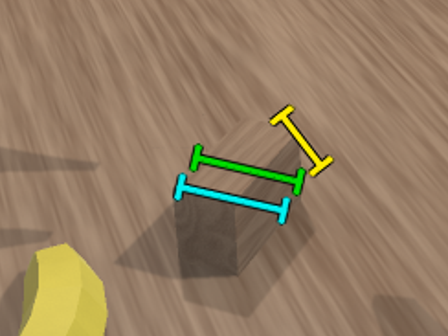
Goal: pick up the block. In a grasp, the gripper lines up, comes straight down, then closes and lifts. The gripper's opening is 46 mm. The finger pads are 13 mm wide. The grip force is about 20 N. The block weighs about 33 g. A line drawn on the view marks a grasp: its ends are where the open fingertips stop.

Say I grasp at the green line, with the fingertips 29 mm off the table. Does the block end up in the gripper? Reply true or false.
true
